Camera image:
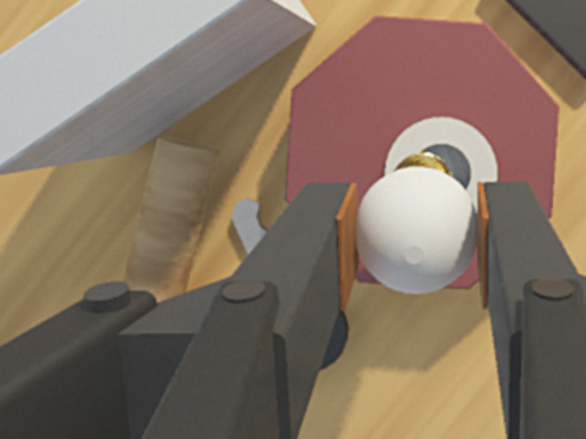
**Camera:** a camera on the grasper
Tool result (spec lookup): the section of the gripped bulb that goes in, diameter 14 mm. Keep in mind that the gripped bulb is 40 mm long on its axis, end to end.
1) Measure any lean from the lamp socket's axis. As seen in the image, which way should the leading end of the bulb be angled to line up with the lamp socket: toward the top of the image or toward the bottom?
bottom

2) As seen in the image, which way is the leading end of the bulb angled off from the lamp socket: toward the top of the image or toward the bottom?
top

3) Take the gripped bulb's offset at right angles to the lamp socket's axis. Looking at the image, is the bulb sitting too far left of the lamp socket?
Yes
